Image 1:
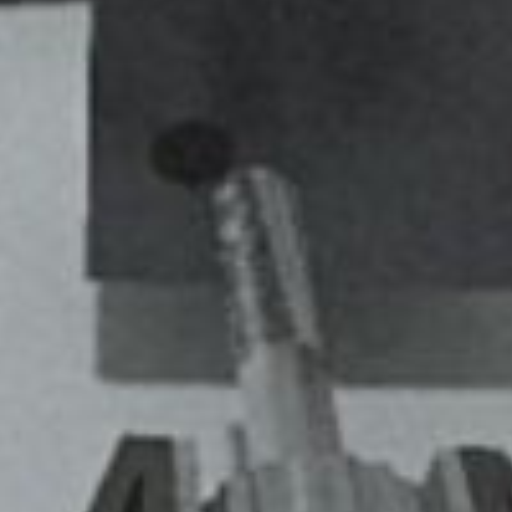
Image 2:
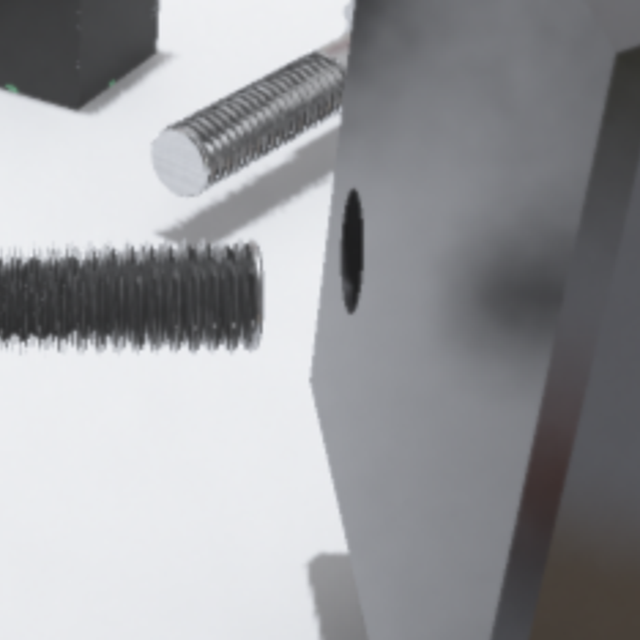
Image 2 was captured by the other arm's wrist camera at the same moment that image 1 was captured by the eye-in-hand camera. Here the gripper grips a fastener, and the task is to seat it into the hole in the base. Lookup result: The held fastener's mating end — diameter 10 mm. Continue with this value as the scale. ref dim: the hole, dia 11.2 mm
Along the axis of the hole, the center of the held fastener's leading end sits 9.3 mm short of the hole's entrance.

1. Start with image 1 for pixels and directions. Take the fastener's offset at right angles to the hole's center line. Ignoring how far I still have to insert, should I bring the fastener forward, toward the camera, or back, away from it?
I should bring it forward.
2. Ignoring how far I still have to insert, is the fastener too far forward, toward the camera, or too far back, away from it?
It's too far back.
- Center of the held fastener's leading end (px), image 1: (254, 197)
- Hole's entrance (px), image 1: (192, 154)
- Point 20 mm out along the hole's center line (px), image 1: (199, 250)
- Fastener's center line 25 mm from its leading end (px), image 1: (276, 331)
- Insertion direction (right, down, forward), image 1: [0.01, -0.67, 0.75]
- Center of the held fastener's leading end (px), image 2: (255, 296)
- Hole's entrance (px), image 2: (352, 251)
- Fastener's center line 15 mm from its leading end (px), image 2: (79, 298)
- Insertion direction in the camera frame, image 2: [1.00, -0.01, 0.01]
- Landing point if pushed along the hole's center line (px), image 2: (365, 296)
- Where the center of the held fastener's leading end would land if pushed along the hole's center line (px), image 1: (248, 155)
